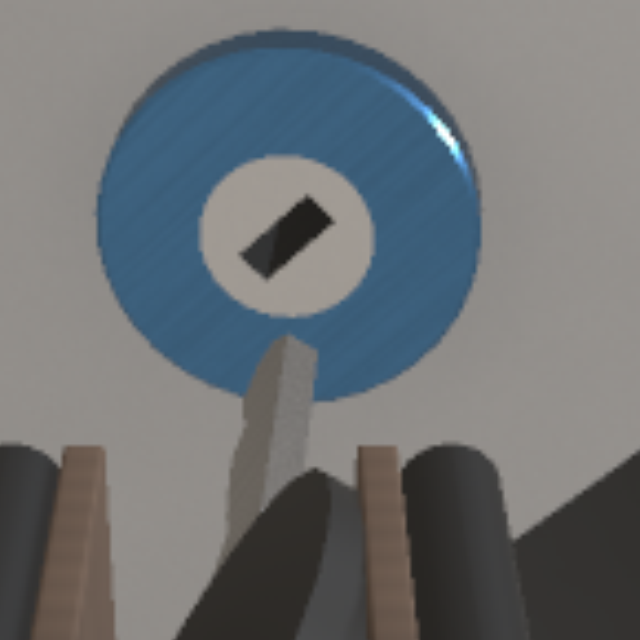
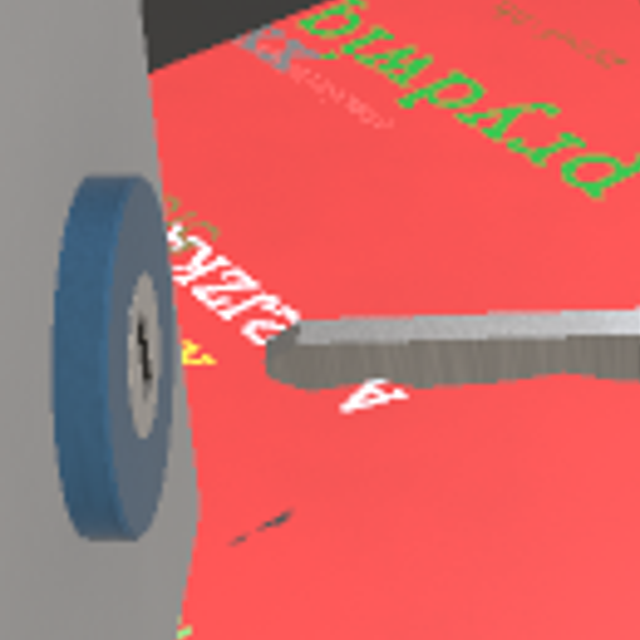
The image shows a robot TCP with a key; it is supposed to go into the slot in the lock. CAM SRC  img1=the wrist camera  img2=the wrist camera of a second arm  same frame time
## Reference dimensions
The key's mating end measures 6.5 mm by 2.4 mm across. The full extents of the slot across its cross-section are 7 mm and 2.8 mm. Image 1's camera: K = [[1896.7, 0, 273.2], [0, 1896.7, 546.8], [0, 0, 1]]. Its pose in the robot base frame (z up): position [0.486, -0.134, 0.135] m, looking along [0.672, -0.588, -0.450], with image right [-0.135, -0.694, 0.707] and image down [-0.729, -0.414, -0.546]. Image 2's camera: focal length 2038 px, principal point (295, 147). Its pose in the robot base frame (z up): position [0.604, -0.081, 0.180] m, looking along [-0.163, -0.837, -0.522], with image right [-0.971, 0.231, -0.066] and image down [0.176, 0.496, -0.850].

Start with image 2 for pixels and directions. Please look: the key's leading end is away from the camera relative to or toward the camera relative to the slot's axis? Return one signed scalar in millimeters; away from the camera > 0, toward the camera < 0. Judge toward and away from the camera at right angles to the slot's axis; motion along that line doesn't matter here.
5.1
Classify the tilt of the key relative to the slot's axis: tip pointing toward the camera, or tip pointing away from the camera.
away
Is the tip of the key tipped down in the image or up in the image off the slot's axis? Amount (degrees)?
down, 2°
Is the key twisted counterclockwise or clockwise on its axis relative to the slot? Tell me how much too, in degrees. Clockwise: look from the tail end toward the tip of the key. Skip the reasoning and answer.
counterclockwise, 15°
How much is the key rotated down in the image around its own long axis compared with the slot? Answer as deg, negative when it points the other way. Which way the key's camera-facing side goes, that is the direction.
15
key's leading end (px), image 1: (280, 360)
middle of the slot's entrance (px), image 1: (286, 238)
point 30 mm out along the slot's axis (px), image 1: (241, 456)
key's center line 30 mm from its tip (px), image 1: (245, 590)
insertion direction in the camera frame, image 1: [0.09, -0.56, 0.82]
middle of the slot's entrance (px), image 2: (144, 355)
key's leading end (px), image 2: (267, 359)
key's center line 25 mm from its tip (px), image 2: (590, 349)
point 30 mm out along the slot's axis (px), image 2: (540, 356)
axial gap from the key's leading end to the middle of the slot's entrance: 8.8 mm
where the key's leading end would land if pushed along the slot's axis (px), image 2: (156, 359)
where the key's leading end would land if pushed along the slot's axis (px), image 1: (291, 302)
